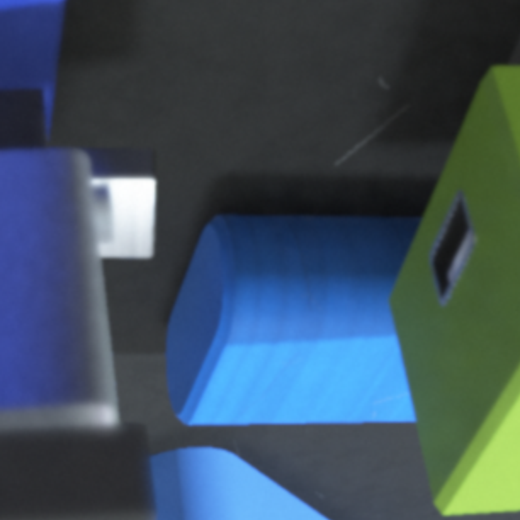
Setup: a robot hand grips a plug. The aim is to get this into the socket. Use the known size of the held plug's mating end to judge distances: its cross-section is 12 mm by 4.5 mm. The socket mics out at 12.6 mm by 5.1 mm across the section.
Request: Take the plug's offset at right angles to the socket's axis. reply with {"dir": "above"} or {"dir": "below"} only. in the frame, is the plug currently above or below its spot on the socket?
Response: {"dir": "above"}
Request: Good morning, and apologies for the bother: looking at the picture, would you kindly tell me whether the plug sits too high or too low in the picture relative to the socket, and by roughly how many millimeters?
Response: Too high, by 6 mm
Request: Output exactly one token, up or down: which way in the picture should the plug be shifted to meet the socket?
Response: down
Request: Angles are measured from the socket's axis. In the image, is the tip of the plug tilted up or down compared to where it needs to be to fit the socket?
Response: down
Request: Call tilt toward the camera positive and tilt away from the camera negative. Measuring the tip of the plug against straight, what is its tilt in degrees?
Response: +5°
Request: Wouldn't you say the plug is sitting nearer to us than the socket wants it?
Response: No
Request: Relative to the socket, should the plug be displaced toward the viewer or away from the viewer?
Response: Toward the viewer
